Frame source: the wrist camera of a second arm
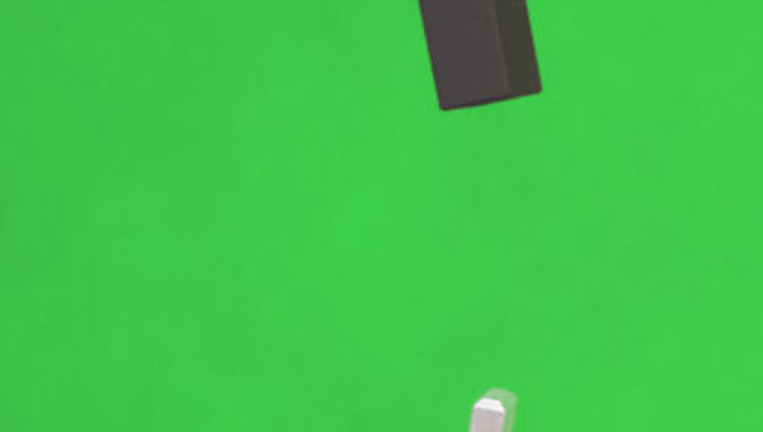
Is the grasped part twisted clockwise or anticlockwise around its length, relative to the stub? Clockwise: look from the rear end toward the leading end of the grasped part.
Clockwise

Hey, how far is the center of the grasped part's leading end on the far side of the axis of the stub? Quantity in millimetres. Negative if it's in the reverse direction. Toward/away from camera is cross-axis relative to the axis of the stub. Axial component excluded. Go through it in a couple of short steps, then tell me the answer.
Leading end at (492, 102), stub at (496, 394)
Gap along the axis ≈ 29.5 mm
Pushed straight on, it lands at (451, 397)
Its miss has a component of 9.8 px nearer to the camera
Scale that way ≈ 2.34 px/mm
Offset = 9.8 / 2.34 = 4.2 mm
Answer: -4.2

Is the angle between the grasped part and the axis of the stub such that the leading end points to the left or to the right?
Right

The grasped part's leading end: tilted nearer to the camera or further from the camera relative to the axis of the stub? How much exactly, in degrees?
4 degrees nearer

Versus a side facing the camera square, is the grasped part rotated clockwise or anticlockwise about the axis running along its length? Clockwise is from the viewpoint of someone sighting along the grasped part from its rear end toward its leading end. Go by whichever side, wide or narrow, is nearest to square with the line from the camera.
Clockwise

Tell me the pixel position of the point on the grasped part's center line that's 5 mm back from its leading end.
(482, 49)

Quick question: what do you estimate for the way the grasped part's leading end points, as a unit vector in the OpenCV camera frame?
[0.20, 0.96, 0.19]

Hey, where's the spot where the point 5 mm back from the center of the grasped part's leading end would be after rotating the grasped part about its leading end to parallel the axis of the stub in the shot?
(500, 49)
